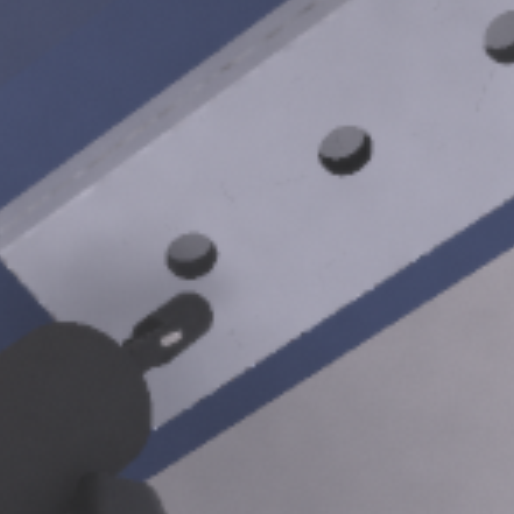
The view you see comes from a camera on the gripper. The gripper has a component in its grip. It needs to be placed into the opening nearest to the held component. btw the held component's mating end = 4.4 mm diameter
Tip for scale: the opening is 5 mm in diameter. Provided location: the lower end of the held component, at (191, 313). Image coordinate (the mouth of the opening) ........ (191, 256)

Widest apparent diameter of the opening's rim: 53 px
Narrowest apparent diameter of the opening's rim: 46 px
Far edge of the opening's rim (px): (196, 278)
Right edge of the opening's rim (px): (217, 250)
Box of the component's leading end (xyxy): [169, 290, 214, 336]
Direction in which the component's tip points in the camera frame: [0.50, -0.39, 0.77]
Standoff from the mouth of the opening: 11.2 mm
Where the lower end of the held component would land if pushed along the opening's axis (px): (178, 254)
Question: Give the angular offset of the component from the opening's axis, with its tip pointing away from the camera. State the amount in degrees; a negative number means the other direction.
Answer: 17
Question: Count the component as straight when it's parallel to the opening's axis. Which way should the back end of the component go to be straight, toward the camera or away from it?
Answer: Away from the camera, by 17°.
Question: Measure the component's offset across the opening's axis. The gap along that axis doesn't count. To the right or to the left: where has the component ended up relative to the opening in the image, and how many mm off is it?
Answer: To the left, 1.1 mm
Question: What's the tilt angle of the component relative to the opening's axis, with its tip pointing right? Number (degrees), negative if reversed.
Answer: 28
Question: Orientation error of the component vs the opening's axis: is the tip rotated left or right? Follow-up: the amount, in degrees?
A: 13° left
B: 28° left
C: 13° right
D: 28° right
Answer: D
